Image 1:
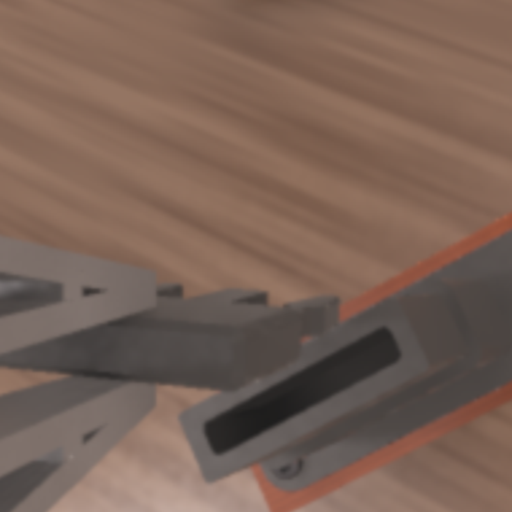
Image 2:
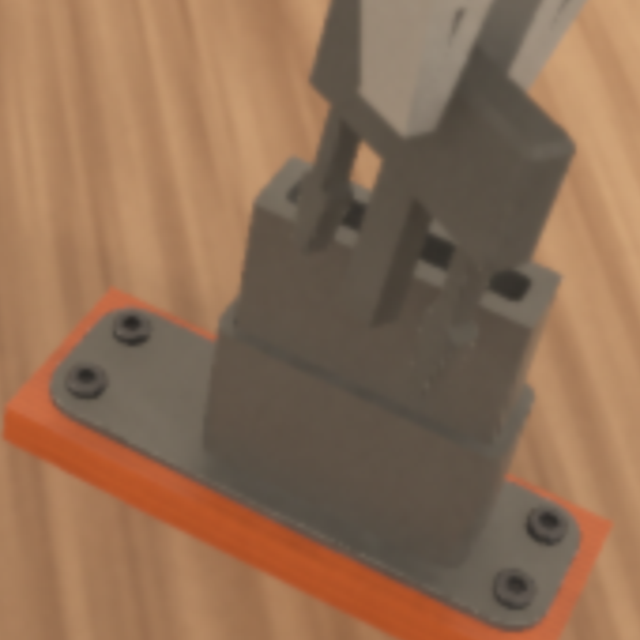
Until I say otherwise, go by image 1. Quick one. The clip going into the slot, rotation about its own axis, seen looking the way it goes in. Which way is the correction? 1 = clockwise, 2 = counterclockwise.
2
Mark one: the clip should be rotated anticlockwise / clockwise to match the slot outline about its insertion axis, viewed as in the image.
anticlockwise
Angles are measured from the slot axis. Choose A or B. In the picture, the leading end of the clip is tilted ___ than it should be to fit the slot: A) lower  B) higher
B
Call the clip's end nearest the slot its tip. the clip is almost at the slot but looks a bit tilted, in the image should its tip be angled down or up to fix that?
its tip should be angled down.
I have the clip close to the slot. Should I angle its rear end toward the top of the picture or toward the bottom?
Top
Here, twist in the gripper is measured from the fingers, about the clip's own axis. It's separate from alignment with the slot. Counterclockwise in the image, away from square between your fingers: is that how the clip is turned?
No
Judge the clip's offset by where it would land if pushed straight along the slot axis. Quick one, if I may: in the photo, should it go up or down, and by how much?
Down, 13.4 mm
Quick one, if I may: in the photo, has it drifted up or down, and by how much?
Up, 13.4 mm
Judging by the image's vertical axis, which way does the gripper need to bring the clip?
Down
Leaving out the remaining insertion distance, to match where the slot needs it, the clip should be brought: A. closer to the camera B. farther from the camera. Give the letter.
A
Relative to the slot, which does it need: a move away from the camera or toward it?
toward
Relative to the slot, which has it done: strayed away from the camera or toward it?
away
